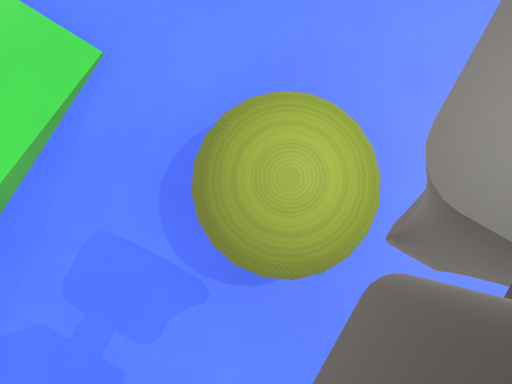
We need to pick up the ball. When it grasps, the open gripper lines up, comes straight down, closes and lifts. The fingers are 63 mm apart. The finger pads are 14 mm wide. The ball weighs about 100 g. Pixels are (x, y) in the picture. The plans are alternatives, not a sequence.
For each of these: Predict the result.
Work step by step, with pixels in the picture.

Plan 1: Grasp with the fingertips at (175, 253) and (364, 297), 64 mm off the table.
Way in: clear.
Between the pads: nothing. They close 7 mm short of it.
Answer: The fingers miss it, and close on air.

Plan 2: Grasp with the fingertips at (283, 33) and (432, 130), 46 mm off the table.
Way in: clear.
Between the pads: nothing. They close 4 mm to the side of it.
Answer: The fingers miss it, and close on air.
